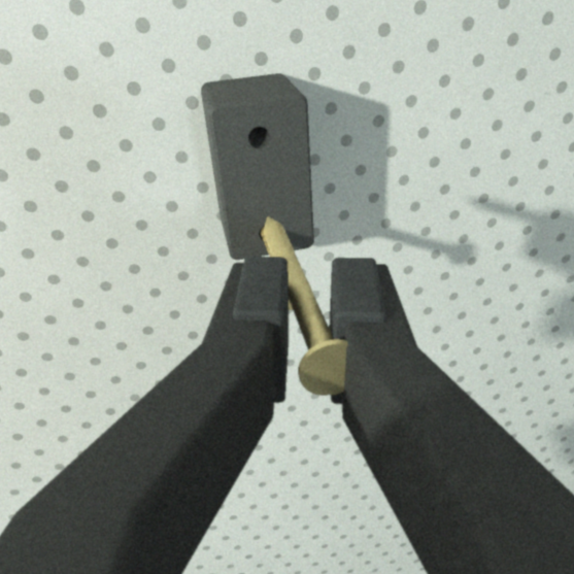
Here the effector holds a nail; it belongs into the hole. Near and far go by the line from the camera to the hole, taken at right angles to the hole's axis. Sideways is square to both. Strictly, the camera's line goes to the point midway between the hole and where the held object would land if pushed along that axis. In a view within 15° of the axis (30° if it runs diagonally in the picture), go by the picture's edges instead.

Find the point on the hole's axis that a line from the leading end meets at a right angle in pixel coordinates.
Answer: (286, 187)
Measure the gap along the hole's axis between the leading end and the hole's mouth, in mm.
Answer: 37.8 mm
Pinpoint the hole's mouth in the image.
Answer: (259, 137)
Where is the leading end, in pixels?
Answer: (268, 218)
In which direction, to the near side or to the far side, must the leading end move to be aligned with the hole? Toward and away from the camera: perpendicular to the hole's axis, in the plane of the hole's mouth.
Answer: near side
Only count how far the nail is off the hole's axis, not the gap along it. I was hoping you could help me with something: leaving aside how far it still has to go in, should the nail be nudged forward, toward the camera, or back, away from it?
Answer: forward
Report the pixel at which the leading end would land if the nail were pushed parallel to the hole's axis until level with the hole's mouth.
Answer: (245, 163)
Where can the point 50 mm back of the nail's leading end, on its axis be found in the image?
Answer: (324, 352)
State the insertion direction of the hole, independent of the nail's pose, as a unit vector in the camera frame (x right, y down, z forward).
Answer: [-0.20, -0.54, 0.82]
